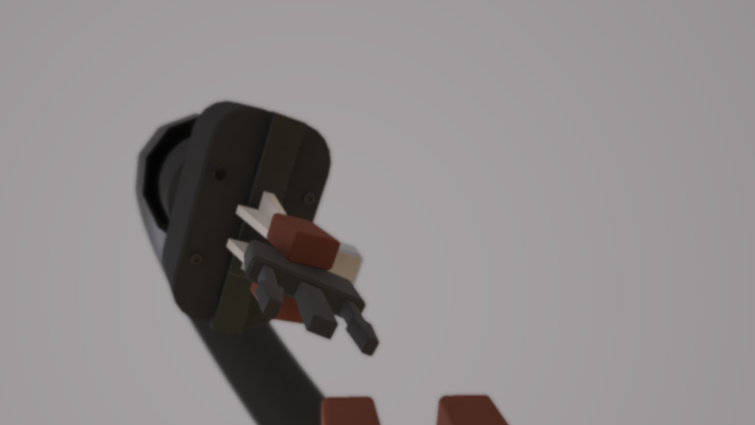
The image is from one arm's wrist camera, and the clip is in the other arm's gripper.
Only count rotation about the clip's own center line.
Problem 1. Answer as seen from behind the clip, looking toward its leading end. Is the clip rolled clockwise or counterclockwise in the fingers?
counterclockwise
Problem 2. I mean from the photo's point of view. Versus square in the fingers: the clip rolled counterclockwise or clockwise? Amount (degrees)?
clockwise, 7°
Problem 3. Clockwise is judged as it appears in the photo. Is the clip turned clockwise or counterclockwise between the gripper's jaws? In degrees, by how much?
clockwise, 7°
